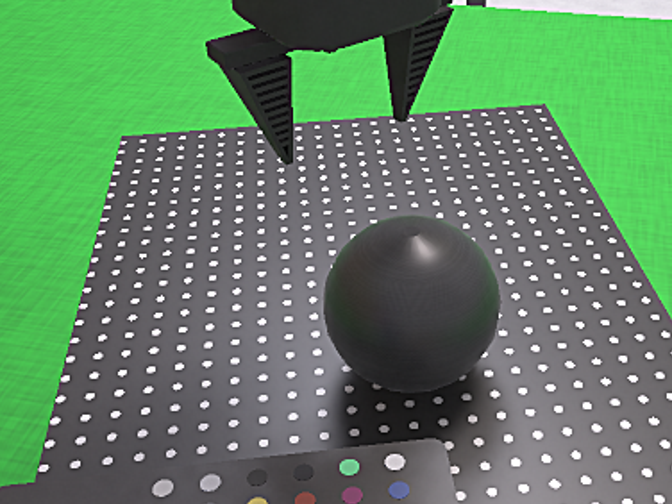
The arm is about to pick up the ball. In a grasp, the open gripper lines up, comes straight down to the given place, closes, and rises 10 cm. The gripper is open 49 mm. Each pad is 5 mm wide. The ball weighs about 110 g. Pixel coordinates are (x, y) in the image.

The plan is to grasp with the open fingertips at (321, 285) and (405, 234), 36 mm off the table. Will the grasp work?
No
